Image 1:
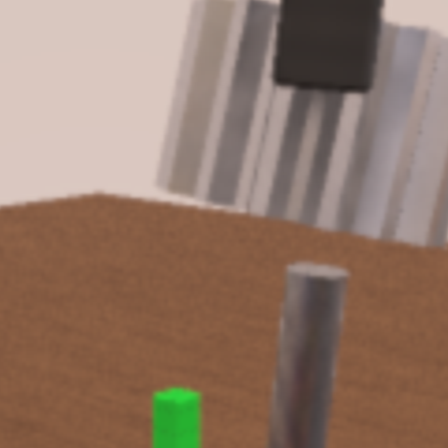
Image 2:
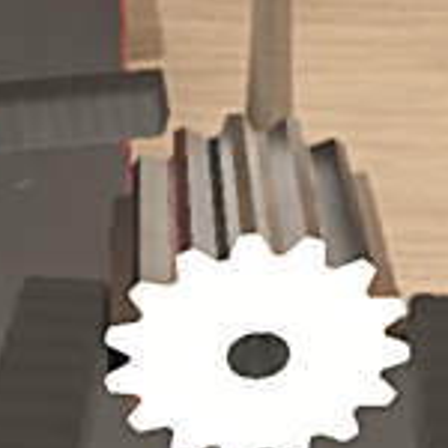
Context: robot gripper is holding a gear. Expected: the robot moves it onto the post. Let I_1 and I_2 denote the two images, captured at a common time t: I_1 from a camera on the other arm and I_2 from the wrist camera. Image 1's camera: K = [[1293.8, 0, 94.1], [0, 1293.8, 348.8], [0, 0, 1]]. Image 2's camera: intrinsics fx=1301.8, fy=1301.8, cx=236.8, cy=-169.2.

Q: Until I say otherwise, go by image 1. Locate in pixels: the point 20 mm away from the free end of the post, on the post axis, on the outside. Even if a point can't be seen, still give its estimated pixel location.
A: (347, 37)
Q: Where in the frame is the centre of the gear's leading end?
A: (297, 216)
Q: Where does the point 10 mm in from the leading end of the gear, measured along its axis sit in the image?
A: (324, 99)
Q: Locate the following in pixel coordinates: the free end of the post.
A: (317, 270)
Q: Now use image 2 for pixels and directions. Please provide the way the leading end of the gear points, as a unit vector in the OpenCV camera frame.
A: [-0.07, -0.41, 0.91]
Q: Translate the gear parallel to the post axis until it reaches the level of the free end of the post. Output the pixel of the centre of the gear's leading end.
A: (245, 192)
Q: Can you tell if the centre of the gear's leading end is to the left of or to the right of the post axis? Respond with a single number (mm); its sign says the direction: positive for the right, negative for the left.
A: -2.2
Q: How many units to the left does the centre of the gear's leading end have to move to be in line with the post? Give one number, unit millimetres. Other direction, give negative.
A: -2.2
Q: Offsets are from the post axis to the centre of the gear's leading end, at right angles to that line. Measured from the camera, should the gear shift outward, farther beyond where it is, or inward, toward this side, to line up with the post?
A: Outward
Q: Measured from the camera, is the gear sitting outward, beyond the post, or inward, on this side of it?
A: Inward
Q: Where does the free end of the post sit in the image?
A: (266, 213)
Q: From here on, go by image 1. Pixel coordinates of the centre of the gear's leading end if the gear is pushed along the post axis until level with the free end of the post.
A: (291, 272)
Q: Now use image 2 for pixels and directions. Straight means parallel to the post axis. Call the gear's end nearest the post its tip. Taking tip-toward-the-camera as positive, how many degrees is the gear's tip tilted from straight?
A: 6 degrees
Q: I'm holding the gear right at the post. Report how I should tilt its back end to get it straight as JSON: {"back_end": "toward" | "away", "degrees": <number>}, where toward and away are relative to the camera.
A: {"back_end": "toward", "degrees": 6}
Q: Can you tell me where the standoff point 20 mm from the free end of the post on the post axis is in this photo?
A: (263, 355)
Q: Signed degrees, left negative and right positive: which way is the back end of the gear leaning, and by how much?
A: +6°
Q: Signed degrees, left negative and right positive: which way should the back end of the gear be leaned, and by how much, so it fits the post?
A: -6°
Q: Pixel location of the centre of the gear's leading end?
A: (243, 223)
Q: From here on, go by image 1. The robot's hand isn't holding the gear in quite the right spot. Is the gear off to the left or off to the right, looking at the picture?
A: It's off to the left.
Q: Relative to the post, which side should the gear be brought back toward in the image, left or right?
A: Right
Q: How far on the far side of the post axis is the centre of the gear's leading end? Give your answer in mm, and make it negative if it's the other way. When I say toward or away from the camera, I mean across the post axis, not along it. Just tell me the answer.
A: -2.1
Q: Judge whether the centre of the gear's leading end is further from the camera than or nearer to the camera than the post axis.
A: Nearer
